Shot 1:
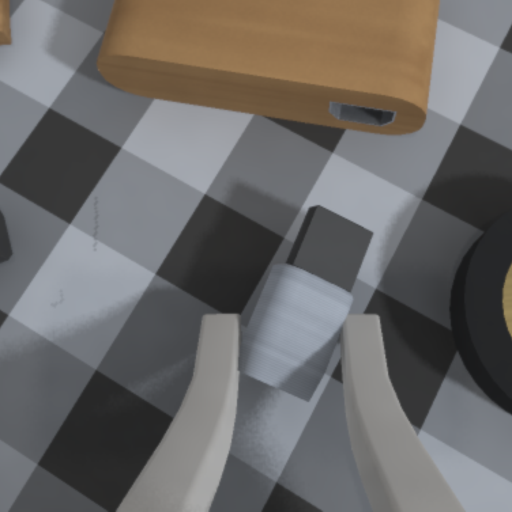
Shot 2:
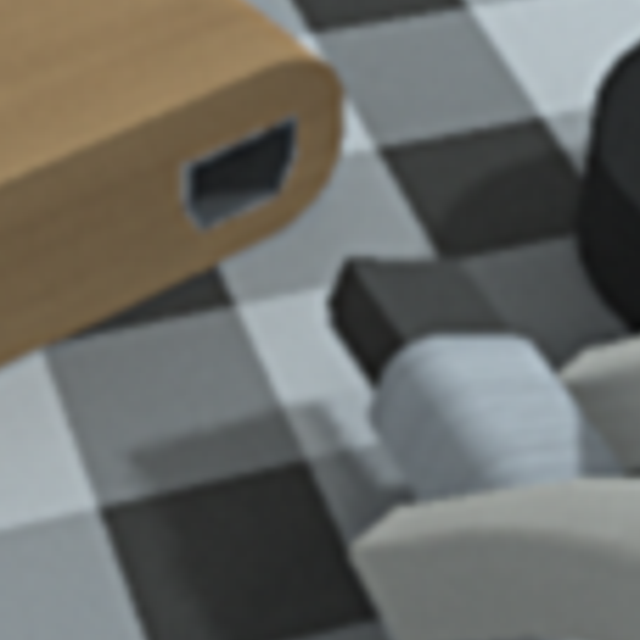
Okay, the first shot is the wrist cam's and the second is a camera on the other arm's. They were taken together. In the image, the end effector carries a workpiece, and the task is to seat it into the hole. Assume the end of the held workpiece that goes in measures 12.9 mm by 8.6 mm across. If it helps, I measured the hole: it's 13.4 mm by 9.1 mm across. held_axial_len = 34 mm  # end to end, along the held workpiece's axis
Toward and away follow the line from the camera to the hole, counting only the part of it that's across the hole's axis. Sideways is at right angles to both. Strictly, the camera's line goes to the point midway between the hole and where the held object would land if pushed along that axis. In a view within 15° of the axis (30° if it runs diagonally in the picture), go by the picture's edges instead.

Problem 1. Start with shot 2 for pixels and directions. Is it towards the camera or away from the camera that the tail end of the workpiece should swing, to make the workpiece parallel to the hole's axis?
away

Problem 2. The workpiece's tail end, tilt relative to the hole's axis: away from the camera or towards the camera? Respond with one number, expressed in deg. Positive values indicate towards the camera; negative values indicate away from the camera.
7

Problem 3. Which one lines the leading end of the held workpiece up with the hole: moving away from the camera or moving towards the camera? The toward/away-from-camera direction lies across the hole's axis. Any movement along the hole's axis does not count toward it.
away

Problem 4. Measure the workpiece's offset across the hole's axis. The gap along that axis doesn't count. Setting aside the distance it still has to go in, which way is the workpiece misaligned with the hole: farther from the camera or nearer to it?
Nearer

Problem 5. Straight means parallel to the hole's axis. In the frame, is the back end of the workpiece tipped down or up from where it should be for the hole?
down

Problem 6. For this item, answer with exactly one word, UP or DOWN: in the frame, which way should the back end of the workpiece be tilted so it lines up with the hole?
UP

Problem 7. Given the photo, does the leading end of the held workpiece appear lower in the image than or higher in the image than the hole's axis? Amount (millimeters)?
higher, 1 mm

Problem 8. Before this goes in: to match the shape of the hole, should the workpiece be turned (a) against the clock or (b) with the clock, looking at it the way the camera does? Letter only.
a
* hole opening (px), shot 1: [361, 114]
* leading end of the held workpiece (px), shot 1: [338, 219]
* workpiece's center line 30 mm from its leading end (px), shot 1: [280, 362]
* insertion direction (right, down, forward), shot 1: [0.17, -0.92, 0.36]
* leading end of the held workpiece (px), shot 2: [384, 291]
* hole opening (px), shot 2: [240, 176]
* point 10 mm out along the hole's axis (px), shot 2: [301, 228]
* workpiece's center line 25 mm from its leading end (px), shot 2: [512, 472]
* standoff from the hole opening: 25 mm
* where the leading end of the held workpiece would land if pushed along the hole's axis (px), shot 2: [228, 159]
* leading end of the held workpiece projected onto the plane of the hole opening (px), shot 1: [355, 108]

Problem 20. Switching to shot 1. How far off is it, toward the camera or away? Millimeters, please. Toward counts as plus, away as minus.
+3 mm

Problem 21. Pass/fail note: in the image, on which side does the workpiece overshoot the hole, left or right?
Left
